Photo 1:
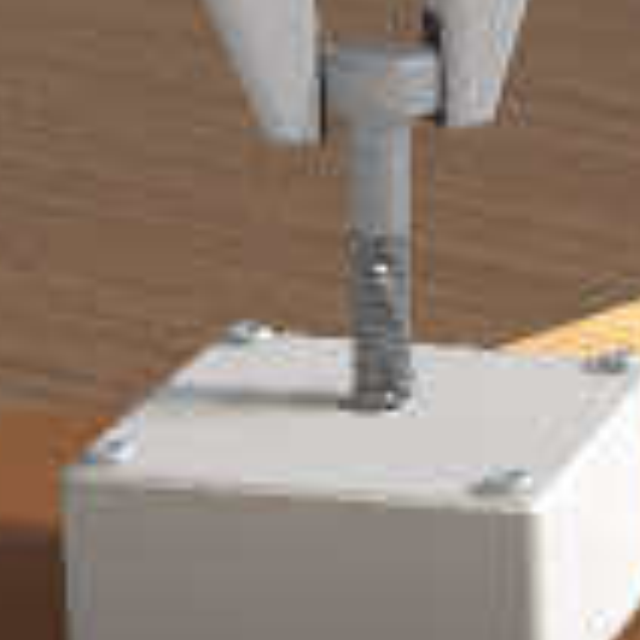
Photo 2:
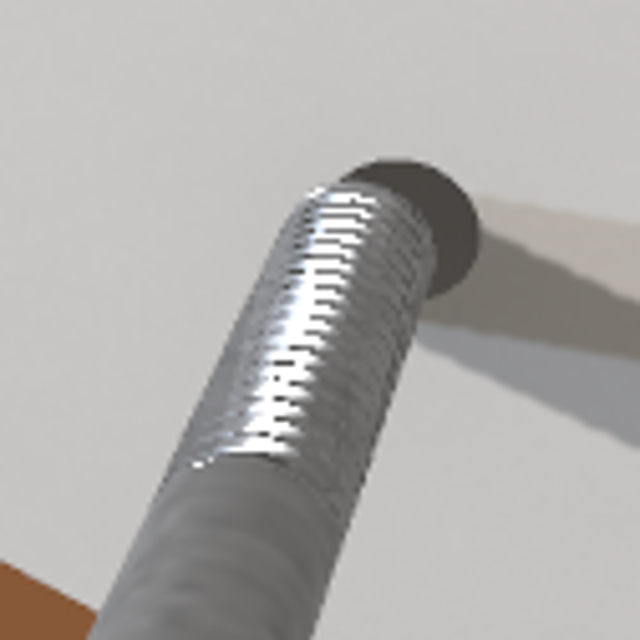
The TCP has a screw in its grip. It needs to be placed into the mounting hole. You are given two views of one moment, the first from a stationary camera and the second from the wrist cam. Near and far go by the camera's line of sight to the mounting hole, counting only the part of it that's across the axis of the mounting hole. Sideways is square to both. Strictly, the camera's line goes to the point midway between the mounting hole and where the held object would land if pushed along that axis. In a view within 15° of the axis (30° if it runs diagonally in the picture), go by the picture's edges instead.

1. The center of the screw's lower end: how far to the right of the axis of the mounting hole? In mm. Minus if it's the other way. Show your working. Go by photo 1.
Tip at (382, 399), mounting hole at (369, 404)
Gap along the axis ≈ 0.2 mm
Pushed straight in, it lands at (382, 401)
Its miss has a component of 13.2 px to the right
Scale that way ≈ 7.76 px/mm
Offset = 13.2 / 7.76 = 1.7 mm
So: 1.7

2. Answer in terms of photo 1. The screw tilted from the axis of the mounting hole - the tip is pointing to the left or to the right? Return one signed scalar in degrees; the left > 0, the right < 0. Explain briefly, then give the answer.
Tip at (382, 399)
30 mm back along its center line: (379, 173)
If it were straight, that would be at (374, 174)
The difference has a component of 4.6 px to the right
At about 7.9 px/mm, that's 4.6 / 7.9 = 0.6 mm
Its tail end leans asin(0.6 / 30) = 1° that way, so its tip points to the left
So: 1

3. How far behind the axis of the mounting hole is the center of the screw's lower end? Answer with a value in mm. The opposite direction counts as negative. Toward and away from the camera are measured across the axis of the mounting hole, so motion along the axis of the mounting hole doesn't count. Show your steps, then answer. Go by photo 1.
Photo 1: tip at (382, 399), mounting hole at (369, 404)
Photo 2: tip at (359, 246), mounting hole at (399, 231)
Let g be the gap along the axis, d the offset away from photo 1's camera, and s the offset to the right in photo 1
s ≈ 1.7 mm
In photo 1 it looks 0.6 mm out along the axis: 0.96 g + 0.28 d = 0.6
In photo 2 it looks 1.2 mm out along the axis: 0.51 g + 0.86 d + 0.01 s = 1.2
Solving: g = 0.3 mm, d = 1.2 mm
So: 1.2
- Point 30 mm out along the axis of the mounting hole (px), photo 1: (361, 178)
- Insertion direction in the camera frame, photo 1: [-0.04, 0.92, 0.40]
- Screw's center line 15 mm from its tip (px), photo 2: (290, 419)
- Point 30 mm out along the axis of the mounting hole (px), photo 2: (266, 638)
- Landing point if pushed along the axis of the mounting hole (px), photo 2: (360, 243)

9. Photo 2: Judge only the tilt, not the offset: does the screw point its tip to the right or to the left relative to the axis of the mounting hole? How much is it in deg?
1° right
